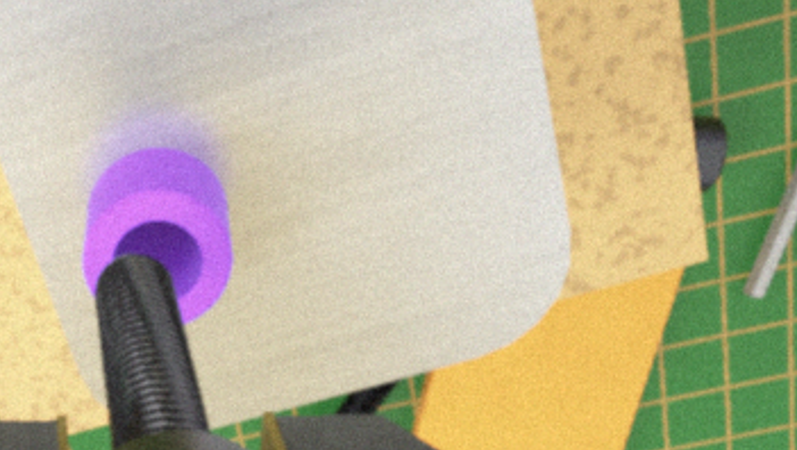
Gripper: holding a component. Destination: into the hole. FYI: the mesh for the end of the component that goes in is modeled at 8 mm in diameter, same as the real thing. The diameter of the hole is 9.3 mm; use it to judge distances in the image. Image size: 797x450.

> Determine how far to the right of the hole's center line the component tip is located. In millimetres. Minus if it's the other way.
-2
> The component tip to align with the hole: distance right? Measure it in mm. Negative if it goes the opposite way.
2
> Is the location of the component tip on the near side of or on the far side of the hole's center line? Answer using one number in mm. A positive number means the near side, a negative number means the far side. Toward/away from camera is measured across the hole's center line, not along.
1
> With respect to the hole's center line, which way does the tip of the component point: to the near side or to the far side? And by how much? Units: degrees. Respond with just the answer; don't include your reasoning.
2 degrees to the far side
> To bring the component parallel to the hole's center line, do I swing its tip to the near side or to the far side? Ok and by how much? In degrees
2 degrees to the near side
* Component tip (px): (133, 289)
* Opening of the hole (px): (157, 263)
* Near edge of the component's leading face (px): (133, 252)
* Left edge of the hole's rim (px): (111, 263)
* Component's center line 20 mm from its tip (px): (149, 377)
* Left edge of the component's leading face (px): (94, 290)
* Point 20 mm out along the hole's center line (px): (157, 352)
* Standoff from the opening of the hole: 8 mm
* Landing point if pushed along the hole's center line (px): (134, 258)
